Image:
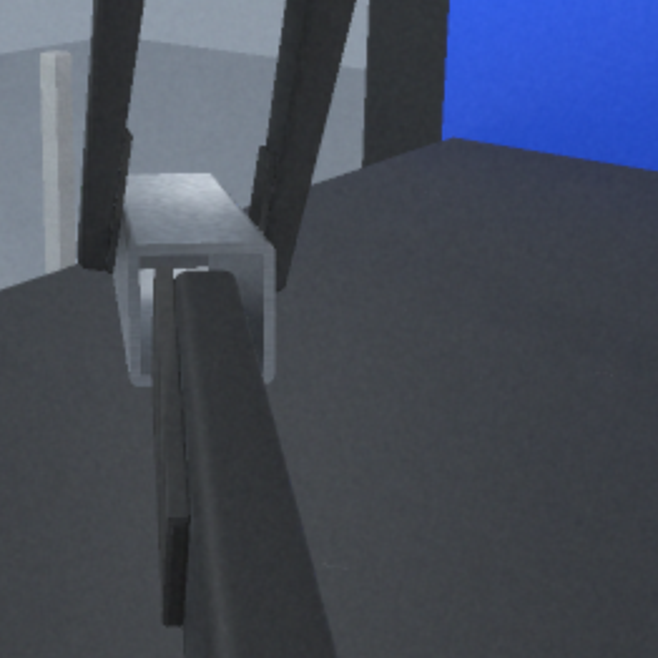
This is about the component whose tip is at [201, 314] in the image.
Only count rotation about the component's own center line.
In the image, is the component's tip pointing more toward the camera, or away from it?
toward

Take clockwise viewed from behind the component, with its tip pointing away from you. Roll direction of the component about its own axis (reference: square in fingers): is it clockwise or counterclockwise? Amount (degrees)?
9° clockwise
